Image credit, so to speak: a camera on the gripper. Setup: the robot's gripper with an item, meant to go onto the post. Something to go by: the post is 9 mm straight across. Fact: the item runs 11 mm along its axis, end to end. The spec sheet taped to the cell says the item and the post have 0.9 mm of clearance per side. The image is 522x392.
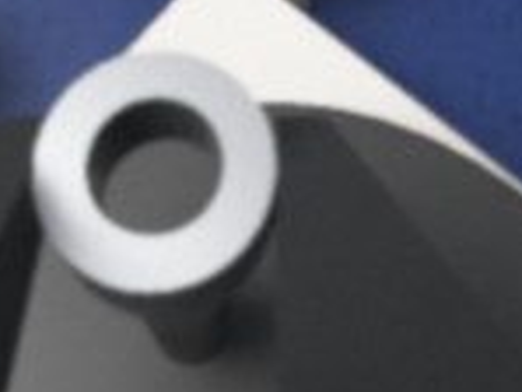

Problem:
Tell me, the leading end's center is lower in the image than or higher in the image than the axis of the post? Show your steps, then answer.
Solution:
Leading end at [166, 202], post at [178, 283]
Gap along the axis ≈ 17.1 mm
Pushed straight on, it lands at [178, 243]
Its miss has a component of 39.1 px toward the top of the picture
Scale that way ≈ 10.91 px/mm
Offset = 39.1 / 10.91 = 3.6 mm
So: Higher

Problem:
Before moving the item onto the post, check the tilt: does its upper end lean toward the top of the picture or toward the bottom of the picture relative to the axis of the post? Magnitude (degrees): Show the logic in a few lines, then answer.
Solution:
Leading end at [166, 202]
10 mm back along its center line: [155, 168]
If it were straight, that would be at [157, 172]
The difference has a component of 3.9 px toward the top of the picture
At about 13.01 px/mm, that's 3.9 / 13.01 = 0.3 mm
Its upper end leans asin(0.3 / 10) = 2° that way, so its leading end points toward the bottom of the picture
So: 2 degrees up

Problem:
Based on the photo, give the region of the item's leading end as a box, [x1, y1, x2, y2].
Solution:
[57, 96, 276, 319]

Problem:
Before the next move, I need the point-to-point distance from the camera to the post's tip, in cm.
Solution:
12.5 cm
